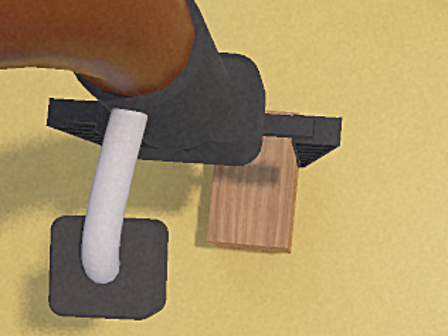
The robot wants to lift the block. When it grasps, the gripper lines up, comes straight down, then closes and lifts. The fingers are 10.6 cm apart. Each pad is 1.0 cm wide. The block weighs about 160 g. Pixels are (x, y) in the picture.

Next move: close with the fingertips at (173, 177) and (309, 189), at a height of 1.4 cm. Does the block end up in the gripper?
Yes
